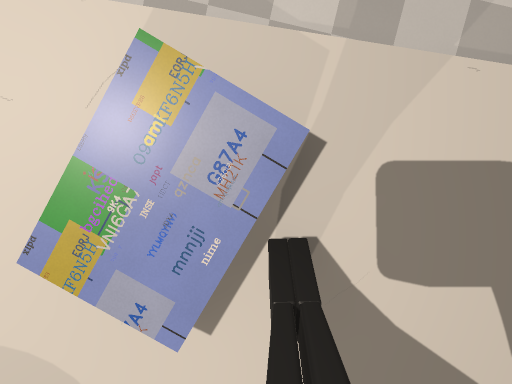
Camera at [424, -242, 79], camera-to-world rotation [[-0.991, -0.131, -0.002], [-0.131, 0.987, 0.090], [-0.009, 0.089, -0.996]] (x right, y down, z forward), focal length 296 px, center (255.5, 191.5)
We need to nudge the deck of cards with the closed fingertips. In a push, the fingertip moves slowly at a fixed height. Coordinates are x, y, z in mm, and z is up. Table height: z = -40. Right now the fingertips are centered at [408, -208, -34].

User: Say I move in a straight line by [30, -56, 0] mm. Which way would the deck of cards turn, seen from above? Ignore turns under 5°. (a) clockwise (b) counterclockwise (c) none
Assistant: b
